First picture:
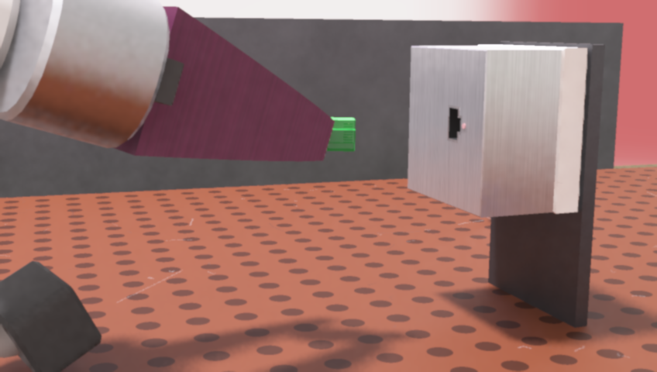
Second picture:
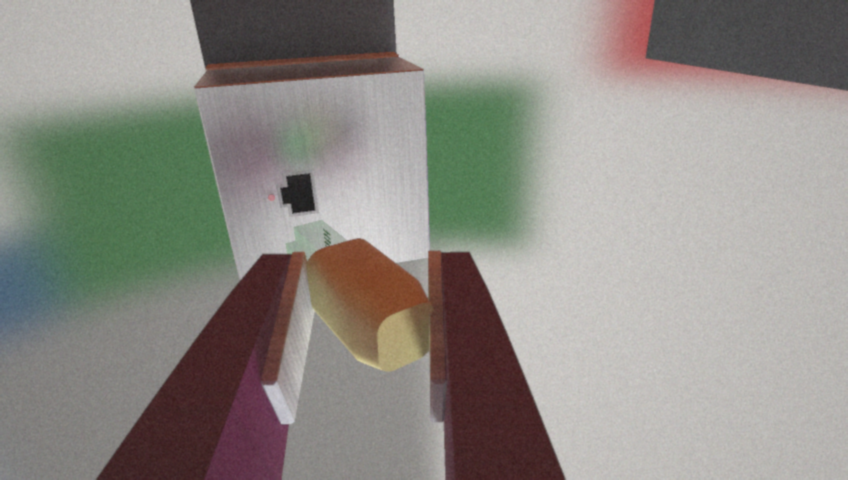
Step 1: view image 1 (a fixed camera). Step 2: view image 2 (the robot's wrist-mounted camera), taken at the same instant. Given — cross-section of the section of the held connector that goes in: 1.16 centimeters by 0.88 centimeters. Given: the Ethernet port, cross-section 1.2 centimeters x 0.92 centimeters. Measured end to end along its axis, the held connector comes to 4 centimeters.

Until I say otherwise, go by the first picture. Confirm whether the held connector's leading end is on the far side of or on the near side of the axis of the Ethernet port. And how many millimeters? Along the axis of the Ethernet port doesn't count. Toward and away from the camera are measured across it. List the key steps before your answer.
The first picture: leading end at (354, 134), Ethernet port at (453, 123)
The second picture: leading end at (310, 246), Ethernet port at (301, 193)
Let g be the gap along the axis, d the offset away from the first picture's camera, and s the offset downward in the first picture
s ≈ 2.8 mm
In the first picture it looks 36.4 mm out along the axis: 0.88 g + 0.48 d = 36.4
In the second picture it looks 0.1 mm across the axis (right is positive): 0.99 d - 0.12 s = 0.1
Solving: g = 41.1 mm, d = 0.4 mm
=> Far side, 0.4 mm
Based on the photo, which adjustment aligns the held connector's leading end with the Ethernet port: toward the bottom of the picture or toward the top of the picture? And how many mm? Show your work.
Leading end at (354, 134), Ethernet port at (453, 123)
Gap along the axis ≈ 41.3 mm
Pushed straight in, it lands at (453, 131)
Its miss has a component of 7.3 px toward the bottom of the picture
Scale that way ≈ 2.58 px/mm
Offset = 7.3 / 2.58 = 2.8 mm
=> Up, 2.8 mm
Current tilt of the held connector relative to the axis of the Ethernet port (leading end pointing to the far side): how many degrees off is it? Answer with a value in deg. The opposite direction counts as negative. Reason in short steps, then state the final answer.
If it were straight, the held connector would be seen about 68° from end-on
It's seen about 87° from end-on
Its rear end leans 87 - 68 = 19° to the far side, so its leading end points to the near side
=> -19
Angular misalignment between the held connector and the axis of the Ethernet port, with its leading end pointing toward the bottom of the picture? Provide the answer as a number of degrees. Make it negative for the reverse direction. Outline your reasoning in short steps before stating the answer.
Leading end at (354, 134)
10 mm back along its center line: (327, 134)
If it were straight, that would be at (329, 135)
The difference has a component of 1.5 px toward the top of the picture
At about 2.71 px/mm, that's 1.5 / 2.71 = 0.6 mm
Its rear end leans asin(0.6 / 10) = 3° that way, so its leading end points toward the bottom of the picture
=> 3
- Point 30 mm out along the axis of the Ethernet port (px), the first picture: (382, 126)
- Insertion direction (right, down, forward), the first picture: [0.94, -0.05, 0.35]
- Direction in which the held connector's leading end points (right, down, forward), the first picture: [1.00, 0.02, 0.03]
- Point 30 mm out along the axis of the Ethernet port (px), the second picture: (308, 236)
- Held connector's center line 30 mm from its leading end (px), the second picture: (377, 309)
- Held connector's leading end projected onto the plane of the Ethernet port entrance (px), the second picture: (299, 184)
